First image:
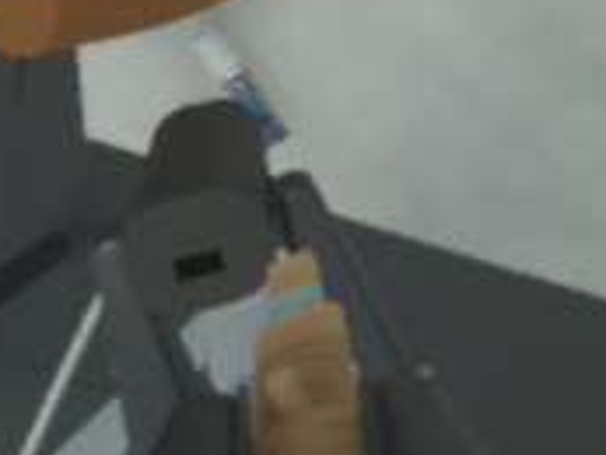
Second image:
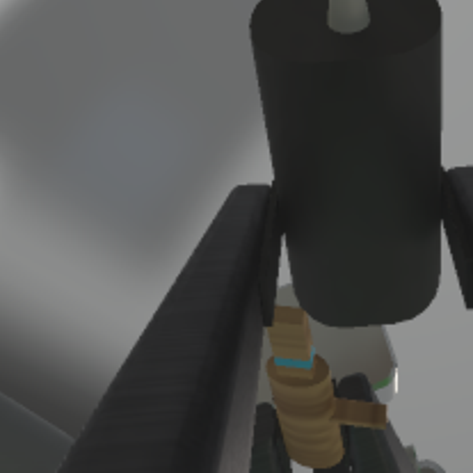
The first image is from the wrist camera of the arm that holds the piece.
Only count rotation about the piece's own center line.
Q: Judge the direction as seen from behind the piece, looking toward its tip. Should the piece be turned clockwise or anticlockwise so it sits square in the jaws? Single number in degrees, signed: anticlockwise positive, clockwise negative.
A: -21
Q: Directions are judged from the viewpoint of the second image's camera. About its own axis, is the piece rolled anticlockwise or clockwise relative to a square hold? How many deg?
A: clockwise, 21 degrees
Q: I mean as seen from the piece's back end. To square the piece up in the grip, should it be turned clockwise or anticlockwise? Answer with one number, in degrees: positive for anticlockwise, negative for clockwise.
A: -21
